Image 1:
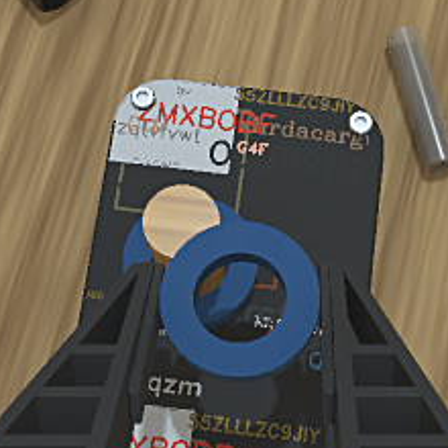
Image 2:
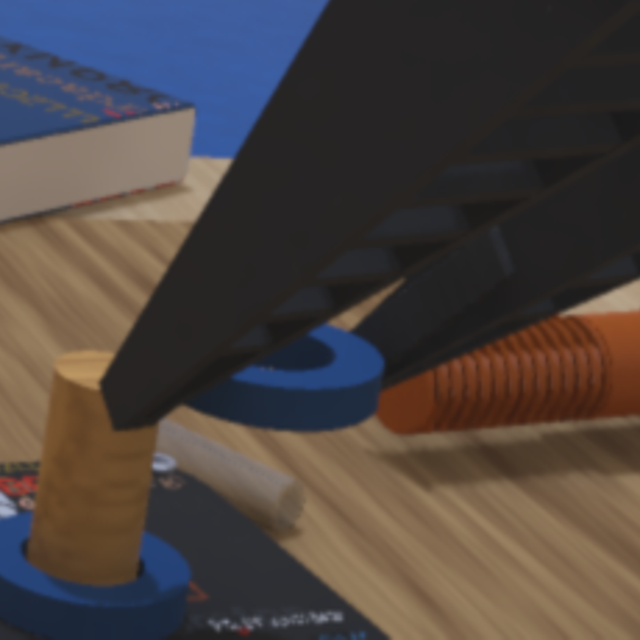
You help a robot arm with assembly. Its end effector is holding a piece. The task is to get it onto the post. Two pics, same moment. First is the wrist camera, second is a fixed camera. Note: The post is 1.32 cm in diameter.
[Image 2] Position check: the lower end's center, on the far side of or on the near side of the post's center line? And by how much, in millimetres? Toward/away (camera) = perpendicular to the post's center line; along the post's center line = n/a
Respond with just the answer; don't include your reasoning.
5.4 mm to the near side

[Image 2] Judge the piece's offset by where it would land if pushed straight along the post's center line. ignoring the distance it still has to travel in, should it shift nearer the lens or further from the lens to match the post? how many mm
further from the lens, 5.4 mm
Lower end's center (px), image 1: (241, 305)
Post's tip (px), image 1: (181, 221)
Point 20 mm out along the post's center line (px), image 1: (171, 180)
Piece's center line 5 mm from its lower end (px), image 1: (240, 297)
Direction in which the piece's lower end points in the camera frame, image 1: [0.00, 0.30, 0.96]
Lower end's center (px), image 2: (265, 390)
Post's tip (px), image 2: (110, 372)
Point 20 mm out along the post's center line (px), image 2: (134, 209)
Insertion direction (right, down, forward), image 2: [-0.13, 0.98, 0.18]
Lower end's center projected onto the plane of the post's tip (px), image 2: (261, 415)
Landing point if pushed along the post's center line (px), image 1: (241, 310)

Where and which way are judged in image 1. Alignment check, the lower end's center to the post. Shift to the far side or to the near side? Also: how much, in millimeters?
17.2 mm to the far side

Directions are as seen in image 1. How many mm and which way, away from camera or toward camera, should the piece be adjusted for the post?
17.2 mm away from the camera.

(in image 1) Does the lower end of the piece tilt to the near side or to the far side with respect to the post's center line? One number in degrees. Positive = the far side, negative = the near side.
-1
